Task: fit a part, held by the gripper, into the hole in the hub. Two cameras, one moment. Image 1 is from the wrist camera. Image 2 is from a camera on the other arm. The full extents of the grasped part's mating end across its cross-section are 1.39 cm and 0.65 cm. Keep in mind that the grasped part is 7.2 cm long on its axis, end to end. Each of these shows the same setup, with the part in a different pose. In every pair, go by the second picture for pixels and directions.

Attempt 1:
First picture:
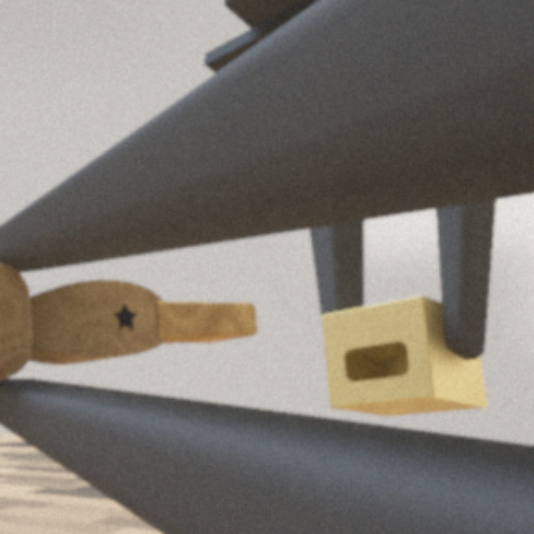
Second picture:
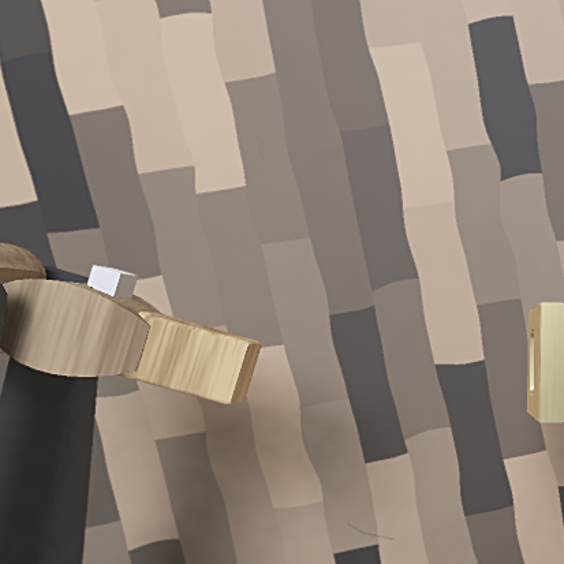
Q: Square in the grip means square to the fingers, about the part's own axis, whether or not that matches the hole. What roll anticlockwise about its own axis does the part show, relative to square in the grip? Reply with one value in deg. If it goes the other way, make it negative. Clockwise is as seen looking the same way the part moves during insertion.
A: 6.7
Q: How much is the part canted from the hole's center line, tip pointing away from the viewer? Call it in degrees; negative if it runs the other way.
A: -5.9
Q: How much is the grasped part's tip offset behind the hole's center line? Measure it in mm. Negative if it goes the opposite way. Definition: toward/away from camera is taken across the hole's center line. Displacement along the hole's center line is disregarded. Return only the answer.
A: -0.2

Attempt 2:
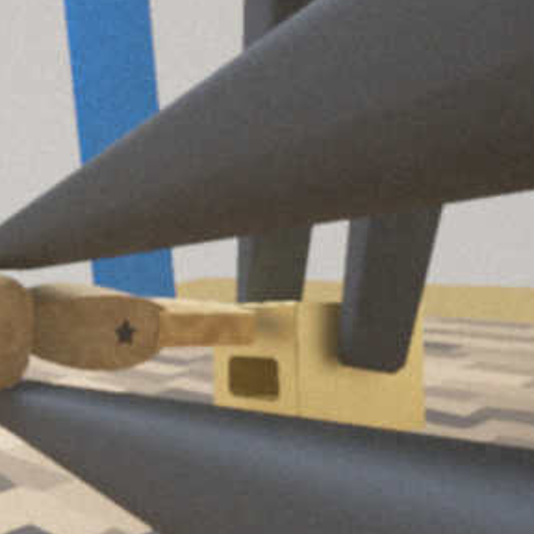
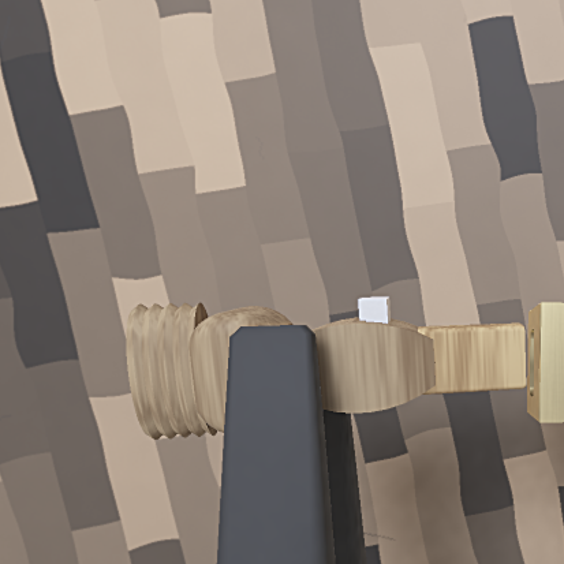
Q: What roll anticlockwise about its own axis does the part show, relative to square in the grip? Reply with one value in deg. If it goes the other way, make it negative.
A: -10.1
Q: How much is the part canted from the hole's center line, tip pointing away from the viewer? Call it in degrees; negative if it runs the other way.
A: 0.2
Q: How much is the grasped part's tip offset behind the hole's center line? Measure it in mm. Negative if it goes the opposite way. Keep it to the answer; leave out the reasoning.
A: -10.6

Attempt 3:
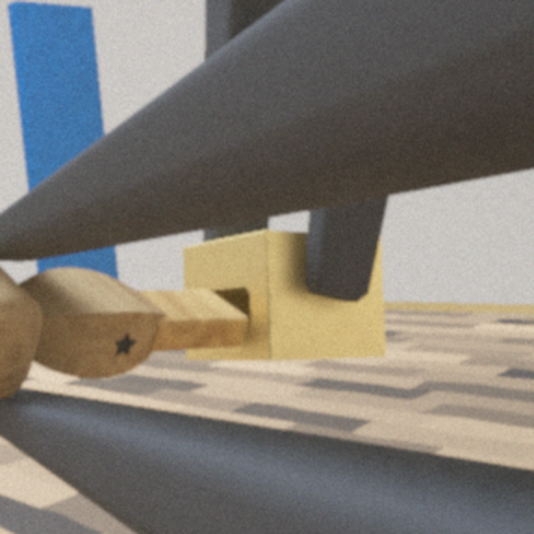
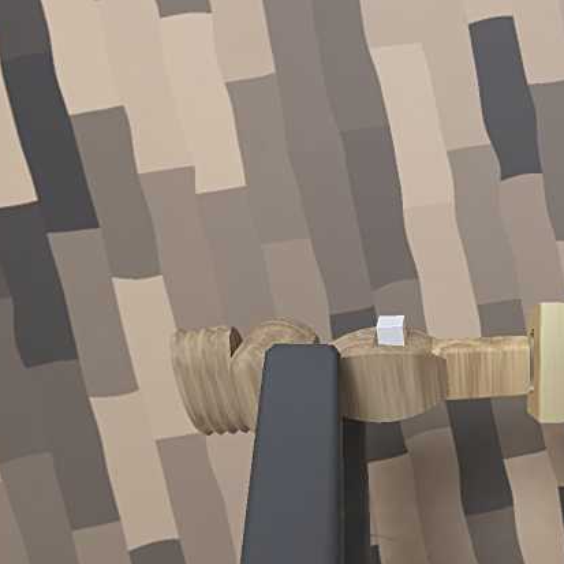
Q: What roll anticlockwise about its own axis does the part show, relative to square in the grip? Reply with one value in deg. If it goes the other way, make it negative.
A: -28.4
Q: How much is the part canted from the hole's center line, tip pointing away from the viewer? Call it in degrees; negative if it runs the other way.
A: -1.1
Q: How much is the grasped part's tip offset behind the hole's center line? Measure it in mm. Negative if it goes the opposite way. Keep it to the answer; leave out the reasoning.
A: 1.5
